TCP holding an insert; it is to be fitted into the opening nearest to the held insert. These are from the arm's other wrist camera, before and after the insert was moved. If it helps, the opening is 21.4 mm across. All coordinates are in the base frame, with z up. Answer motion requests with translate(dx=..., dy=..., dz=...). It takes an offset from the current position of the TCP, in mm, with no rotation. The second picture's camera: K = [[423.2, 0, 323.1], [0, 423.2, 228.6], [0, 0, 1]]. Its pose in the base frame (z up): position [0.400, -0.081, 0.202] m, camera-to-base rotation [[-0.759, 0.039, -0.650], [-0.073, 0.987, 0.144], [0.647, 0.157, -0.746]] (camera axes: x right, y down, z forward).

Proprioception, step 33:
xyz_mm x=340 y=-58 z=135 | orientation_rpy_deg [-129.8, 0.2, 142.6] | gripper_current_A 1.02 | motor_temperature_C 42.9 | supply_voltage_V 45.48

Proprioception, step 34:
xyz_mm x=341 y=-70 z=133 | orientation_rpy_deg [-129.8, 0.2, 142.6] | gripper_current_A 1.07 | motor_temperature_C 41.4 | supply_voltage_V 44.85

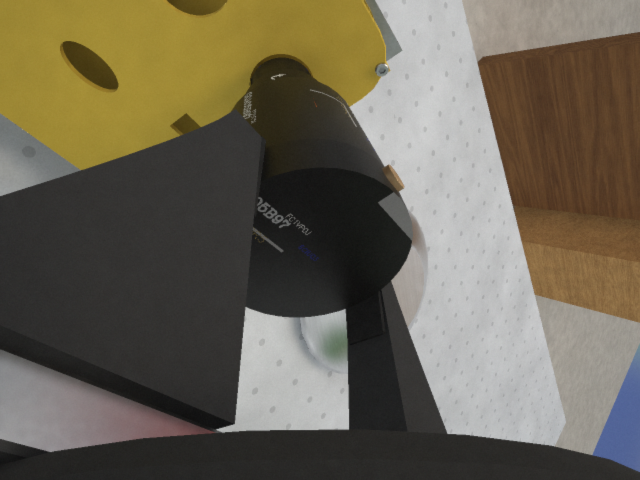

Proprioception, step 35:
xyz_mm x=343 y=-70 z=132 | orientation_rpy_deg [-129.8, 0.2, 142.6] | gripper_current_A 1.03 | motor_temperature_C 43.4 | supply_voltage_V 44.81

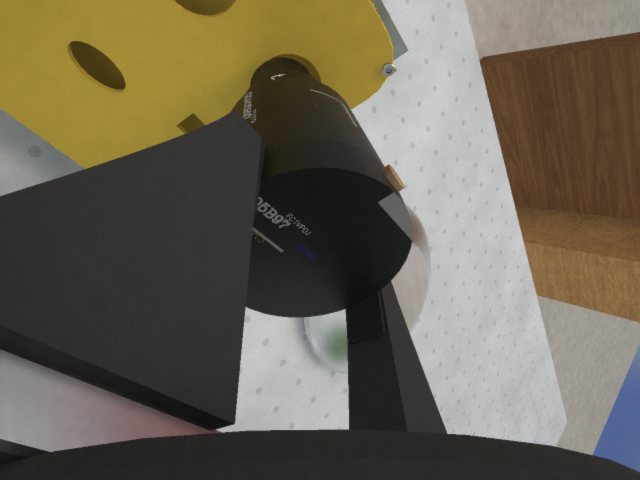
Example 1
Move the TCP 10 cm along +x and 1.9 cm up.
translate(dx=100, dy=0, dz=19)
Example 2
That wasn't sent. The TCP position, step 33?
x=340 y=-58 z=135
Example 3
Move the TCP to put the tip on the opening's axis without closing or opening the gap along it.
translate(dx=-2, dy=-1, dz=2)
